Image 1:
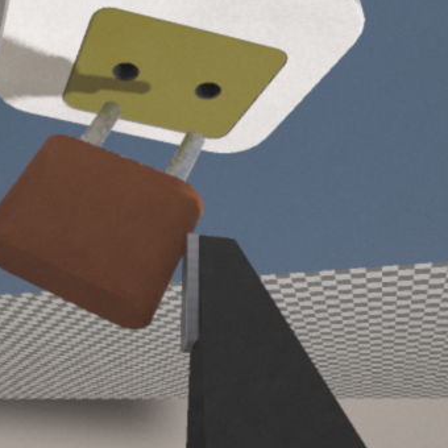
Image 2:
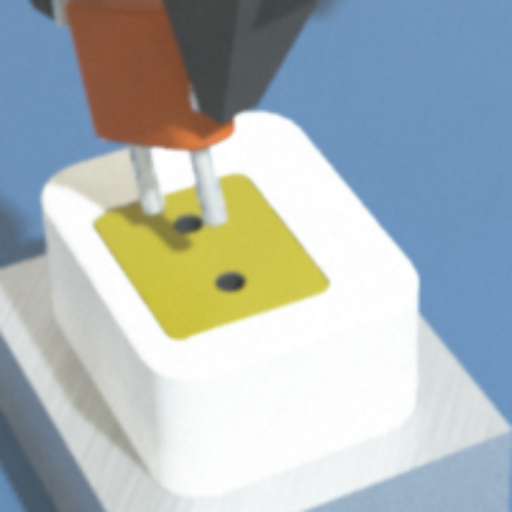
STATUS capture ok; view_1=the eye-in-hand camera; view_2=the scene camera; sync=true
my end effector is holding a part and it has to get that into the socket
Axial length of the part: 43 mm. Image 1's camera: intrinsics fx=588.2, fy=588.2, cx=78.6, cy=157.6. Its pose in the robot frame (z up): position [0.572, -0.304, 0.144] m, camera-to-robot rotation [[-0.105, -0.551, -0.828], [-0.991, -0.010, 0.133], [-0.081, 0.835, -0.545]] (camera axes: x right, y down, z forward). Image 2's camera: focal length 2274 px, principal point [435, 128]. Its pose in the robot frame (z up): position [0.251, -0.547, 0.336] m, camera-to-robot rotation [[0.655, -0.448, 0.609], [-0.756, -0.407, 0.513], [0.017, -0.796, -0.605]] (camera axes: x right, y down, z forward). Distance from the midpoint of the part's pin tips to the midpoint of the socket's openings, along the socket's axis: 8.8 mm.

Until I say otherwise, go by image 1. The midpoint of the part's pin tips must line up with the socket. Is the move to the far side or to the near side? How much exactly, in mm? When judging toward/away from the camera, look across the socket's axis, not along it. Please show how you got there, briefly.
Image 1: tip at [154, 122], socket at [167, 81]
Image 2: tip at [185, 217], socket at [209, 252]
Let g be the gap along the axis, d the offset away from image 1's camera, and s the offset to the right in image 1
s ≈ -2.8 mm
In image 1 it looks 8.6 mm out along the axis: 0.76 g + 0.65 d + 0.01 s = 8.6
In image 2 it looks 6.7 mm out along the axis: 0.76 g - 0.44 d - 0.47 s = 6.7
Solving: g = 8.8 mm, d = 3.0 mm
So: Near side, 3.0 mm

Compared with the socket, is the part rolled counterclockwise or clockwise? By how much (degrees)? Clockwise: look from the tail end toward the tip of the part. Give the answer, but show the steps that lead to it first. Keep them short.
Across its tip, its midline runs from [105, 104] to [205, 140]
Matched to the socket, that would run from [107, 94] to [200, 149]
So it's rolled about 16° counterclockwise
So: Counterclockwise, 16°

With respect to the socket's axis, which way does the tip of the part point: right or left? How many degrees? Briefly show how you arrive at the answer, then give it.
Tip at [154, 122]
30 mm back along its center line: [90, 227]
If it were straight, that would be at [152, 250]
The difference has a component of 60.9 px left
At about 5.36 px/mm, that's 60.9 / 5.36 = 11.4 mm
Its tail end leans asin(11.4 / 30) = 22° that way, so its tip points right
So: Right, 22°

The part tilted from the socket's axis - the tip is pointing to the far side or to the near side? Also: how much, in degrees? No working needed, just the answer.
Far side, 8°

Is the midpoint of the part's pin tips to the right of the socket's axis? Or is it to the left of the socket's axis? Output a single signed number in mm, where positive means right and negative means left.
-2.8

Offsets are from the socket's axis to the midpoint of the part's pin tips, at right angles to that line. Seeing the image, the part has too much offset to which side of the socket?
The left
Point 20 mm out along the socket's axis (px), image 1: [167, 158]
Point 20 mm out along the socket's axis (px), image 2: [204, 168]
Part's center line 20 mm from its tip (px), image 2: [161, 116]
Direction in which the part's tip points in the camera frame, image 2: [0.19, 0.94, 0.28]
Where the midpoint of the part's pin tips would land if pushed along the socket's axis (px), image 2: [187, 253]
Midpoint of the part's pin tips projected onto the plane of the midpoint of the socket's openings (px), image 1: [154, 90]

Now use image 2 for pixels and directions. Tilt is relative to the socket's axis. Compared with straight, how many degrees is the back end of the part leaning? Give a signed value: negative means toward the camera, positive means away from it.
+22°

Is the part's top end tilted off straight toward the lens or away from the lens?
Away from the lens, 22 degrees.
